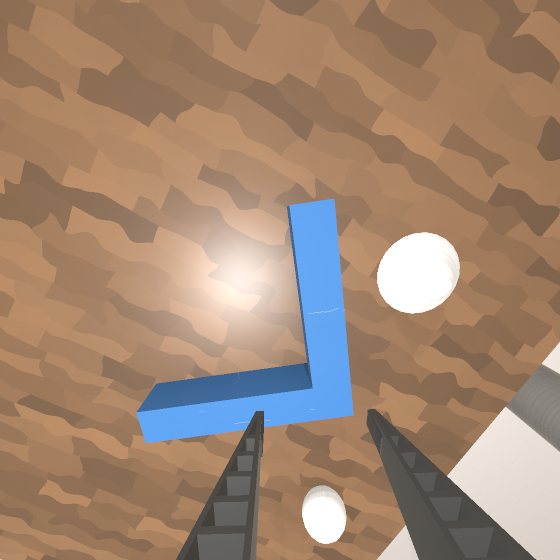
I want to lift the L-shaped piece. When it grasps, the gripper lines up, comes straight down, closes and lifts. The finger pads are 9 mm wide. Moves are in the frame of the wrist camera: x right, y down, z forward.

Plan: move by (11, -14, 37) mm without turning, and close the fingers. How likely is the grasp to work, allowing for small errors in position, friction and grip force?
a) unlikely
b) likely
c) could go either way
b

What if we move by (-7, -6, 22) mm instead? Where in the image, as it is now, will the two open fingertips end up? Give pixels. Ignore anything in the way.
(254, 388) and (342, 387)

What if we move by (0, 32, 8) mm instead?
(264, 472) and (362, 470)

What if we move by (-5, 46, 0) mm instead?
(254, 511) and (357, 509)
